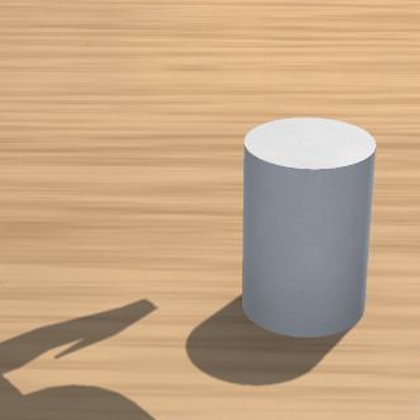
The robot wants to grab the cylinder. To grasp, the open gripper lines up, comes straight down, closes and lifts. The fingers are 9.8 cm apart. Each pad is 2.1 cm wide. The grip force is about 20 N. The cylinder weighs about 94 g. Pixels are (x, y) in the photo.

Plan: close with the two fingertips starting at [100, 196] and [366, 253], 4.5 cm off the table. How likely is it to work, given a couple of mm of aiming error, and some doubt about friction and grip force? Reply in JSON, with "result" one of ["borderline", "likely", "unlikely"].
{"result": "unlikely"}
